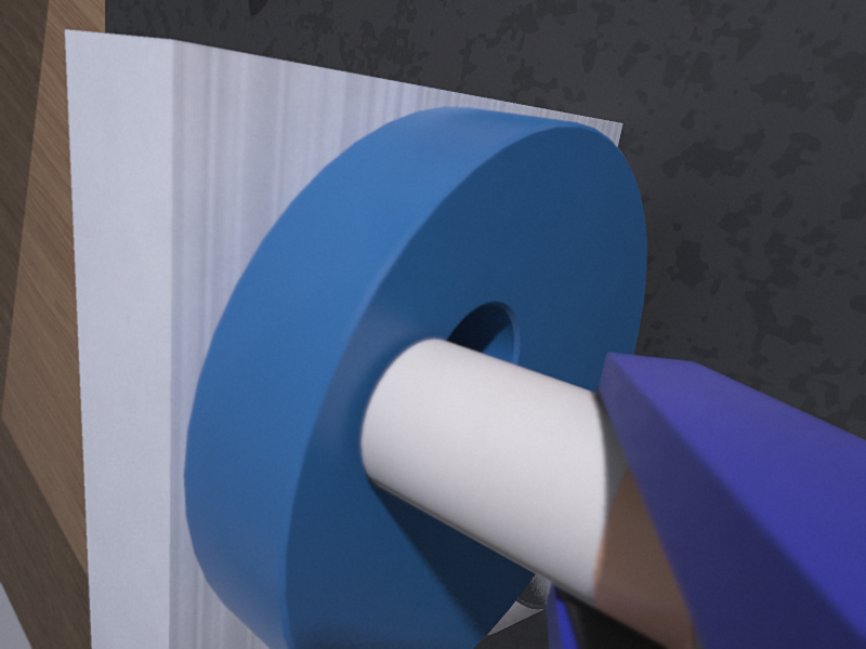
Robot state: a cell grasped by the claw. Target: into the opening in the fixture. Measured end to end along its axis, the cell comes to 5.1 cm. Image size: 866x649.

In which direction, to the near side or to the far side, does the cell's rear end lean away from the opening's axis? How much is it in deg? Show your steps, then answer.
If it were straight, the cell would be seen about 57° from end-on
It's seen about 56° from end-on
Its rear end leans 57 - 56 = 1° to the near side, so its tip points to the far side
Final answer: 1° to the near side
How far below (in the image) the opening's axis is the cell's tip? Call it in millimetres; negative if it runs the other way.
10.2
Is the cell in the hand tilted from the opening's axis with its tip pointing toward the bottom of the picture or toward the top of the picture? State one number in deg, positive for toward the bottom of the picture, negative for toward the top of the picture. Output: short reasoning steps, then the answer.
Tip at (416, 413)
30 mm back along its center line: (579, 487)
If it were straight, that would be at (577, 496)
The difference has a component of 10.0 px toward the top of the picture
At about 7.26 px/mm, that's 10.0 / 7.26 = 1.4 mm
Its rear end leans asin(1.4 / 30) = 3° that way, so its tip points toward the bottom of the picture
Final answer: 3
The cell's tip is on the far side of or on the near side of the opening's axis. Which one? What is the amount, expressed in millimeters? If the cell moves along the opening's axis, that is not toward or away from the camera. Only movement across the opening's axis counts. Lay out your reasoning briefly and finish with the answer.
Tip at (416, 413), opening at (475, 378)
Gap along the axis ≈ 1.9 mm
Pushed straight in, it lands at (407, 409)
Its miss has a component of 48.0 px to the near side
Scale that way ≈ 2.9 px/mm
Offset = 48.0 / 2.9 = 16.6 mm
Final answer: 16.6 mm to the near side
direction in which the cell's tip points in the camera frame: [-0.77, -0.26, 0.58]
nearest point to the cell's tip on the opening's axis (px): (483, 381)
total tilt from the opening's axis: 3°
